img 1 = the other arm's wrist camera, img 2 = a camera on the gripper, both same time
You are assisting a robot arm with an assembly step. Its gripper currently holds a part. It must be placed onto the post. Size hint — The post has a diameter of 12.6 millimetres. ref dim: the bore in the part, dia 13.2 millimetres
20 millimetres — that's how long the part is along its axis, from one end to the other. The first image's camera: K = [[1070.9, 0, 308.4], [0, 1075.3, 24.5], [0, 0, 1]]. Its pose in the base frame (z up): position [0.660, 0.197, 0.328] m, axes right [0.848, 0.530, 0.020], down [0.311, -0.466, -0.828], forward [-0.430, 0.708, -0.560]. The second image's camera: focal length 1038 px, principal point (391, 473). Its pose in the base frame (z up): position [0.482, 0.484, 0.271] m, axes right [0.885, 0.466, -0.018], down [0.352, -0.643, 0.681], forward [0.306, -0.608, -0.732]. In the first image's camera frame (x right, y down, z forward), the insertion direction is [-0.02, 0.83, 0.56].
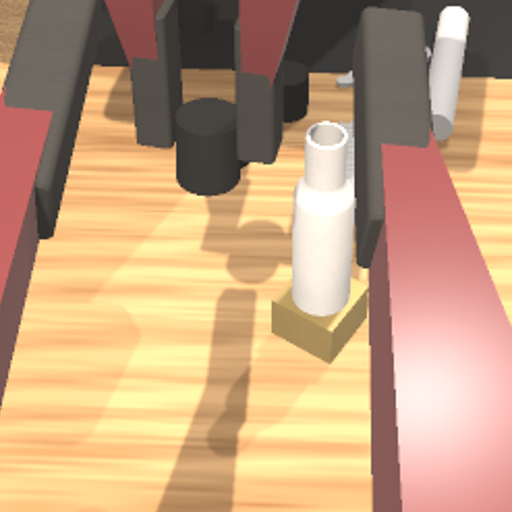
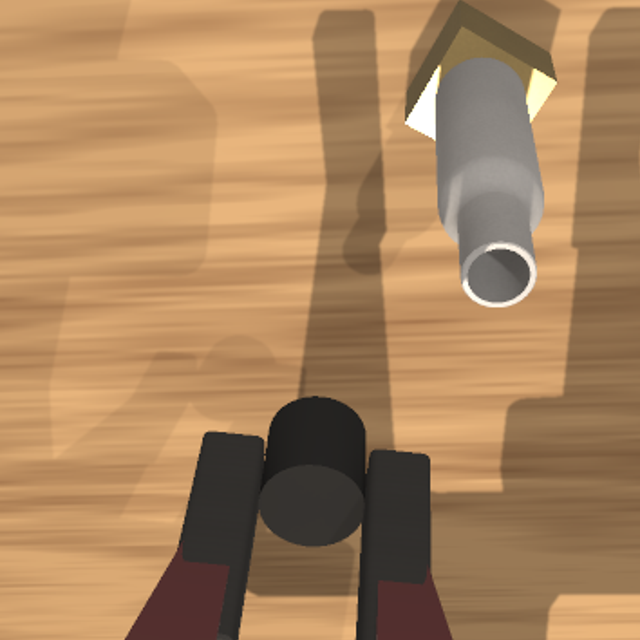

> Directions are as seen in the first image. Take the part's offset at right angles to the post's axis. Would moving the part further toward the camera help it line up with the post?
No

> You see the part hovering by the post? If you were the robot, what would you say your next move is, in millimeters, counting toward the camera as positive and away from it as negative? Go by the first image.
-25.6 mm

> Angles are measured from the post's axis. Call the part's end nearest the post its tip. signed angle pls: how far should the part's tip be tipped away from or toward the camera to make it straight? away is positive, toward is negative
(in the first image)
+5°

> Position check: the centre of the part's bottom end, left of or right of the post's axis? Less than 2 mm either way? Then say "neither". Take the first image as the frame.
Left

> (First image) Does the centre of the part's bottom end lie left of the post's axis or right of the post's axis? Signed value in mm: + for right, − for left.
-33.5
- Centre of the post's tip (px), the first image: (326, 135)
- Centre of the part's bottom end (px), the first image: (208, 176)
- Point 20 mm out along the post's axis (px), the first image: (328, 80)
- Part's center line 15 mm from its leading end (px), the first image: (208, 131)
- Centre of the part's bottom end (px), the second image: (317, 436)
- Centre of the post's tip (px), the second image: (498, 276)
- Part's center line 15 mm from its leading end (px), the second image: (313, 488)
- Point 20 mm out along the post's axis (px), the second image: (506, 348)
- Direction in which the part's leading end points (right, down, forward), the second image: [-0.01, -0.62, 0.79]
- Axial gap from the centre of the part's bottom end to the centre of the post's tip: 7.0 mm
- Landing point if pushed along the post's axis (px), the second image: (320, 411)
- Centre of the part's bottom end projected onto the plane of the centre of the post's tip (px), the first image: (209, 195)

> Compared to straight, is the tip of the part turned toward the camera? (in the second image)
No
